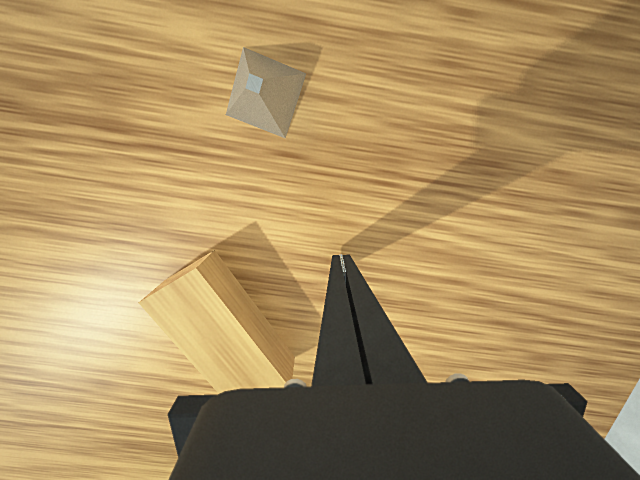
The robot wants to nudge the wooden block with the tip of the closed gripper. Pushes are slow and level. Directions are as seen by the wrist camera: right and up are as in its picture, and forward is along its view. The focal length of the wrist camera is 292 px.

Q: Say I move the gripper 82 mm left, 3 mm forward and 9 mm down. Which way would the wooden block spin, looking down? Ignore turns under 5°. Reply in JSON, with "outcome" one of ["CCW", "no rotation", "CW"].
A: {"outcome": "CCW"}

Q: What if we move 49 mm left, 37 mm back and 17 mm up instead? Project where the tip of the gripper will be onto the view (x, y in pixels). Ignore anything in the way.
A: [238, 230]

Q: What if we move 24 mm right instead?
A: [382, 262]
